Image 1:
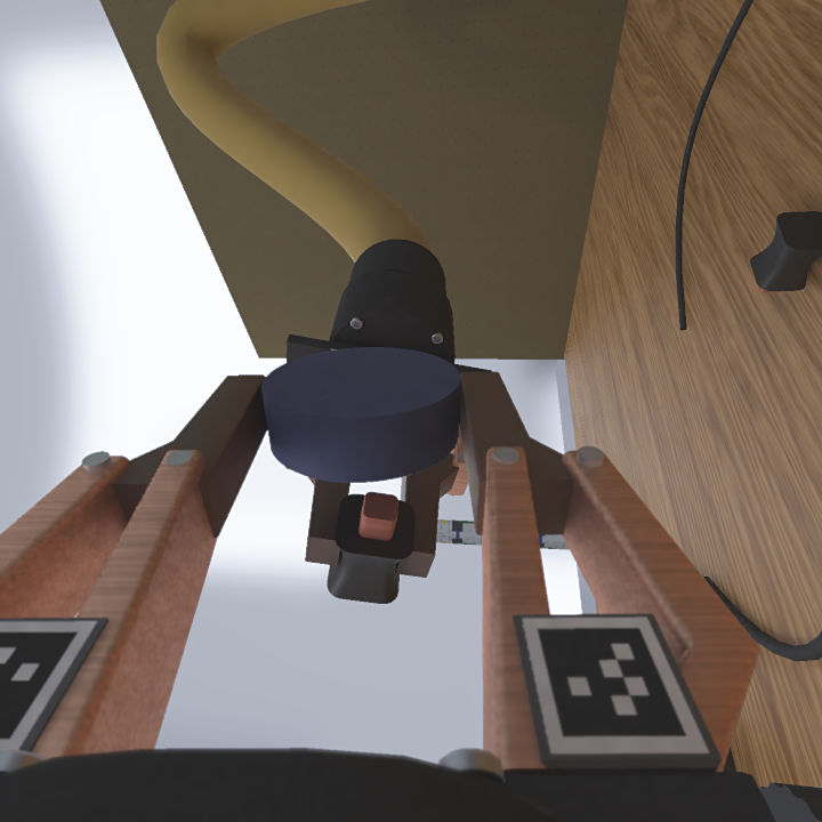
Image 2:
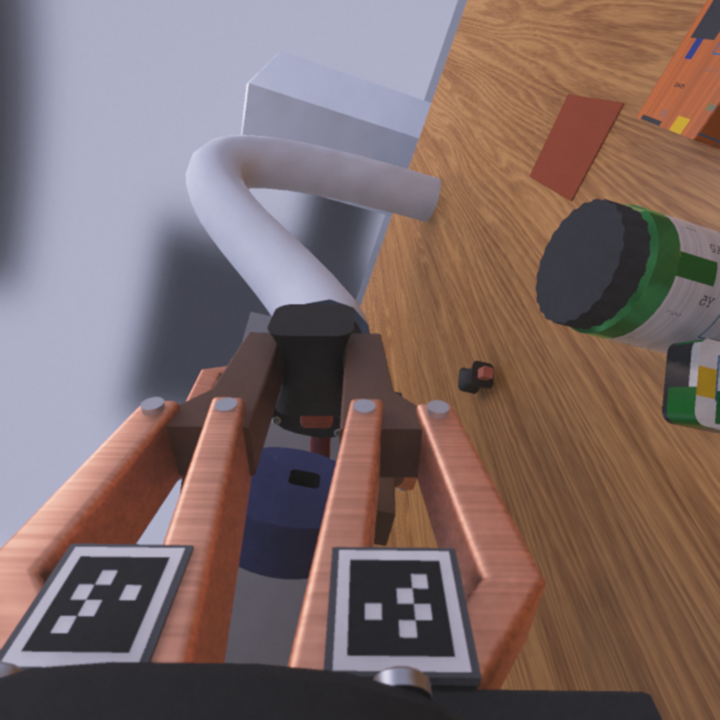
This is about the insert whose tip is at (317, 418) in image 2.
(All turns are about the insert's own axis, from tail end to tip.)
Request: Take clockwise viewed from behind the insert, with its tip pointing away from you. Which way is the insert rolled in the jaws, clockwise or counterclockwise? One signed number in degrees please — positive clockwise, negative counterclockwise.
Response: 0
